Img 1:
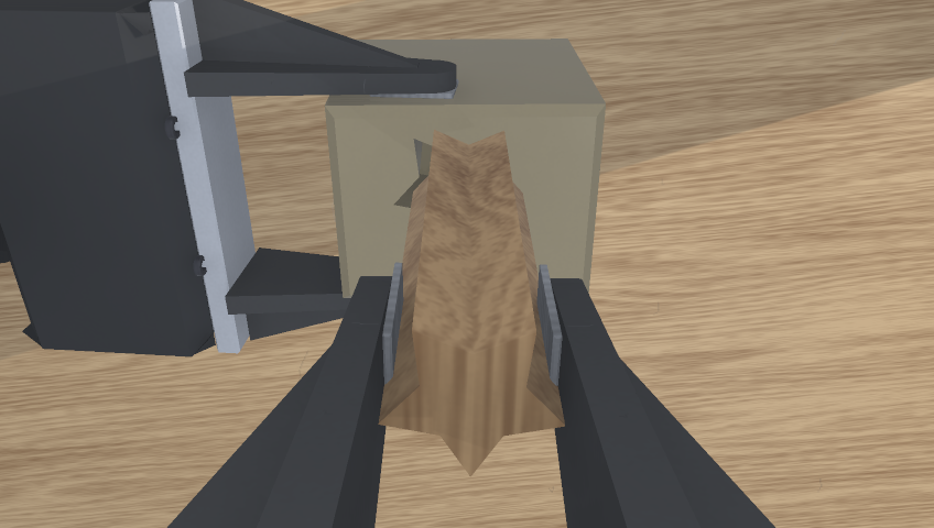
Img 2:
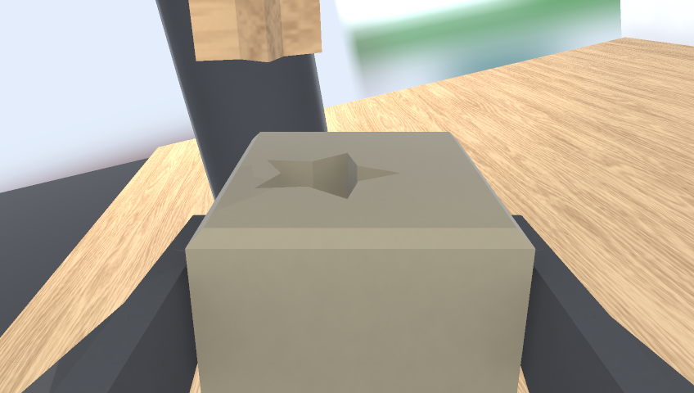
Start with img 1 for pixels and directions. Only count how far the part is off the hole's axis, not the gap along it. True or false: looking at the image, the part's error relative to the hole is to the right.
True
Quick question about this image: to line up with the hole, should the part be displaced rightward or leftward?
It should be displaced leftward.
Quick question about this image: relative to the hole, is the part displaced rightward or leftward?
It's displaced rightward.
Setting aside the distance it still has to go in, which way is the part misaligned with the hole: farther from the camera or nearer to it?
Nearer
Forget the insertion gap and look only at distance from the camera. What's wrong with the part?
Too close to the camera.
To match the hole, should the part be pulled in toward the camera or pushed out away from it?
Pushed out
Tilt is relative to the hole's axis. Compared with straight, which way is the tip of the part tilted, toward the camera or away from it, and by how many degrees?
Away from the camera, 2°
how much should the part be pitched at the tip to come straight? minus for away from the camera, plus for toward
+2°
